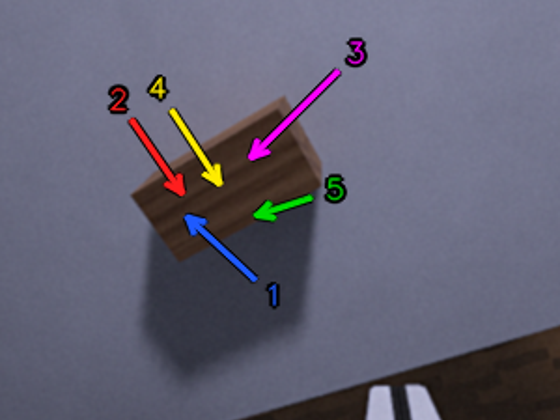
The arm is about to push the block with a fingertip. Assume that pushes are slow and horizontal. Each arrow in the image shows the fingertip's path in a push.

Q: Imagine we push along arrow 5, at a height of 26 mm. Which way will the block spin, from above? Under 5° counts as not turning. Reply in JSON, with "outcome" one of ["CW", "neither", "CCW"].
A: {"outcome": "neither"}
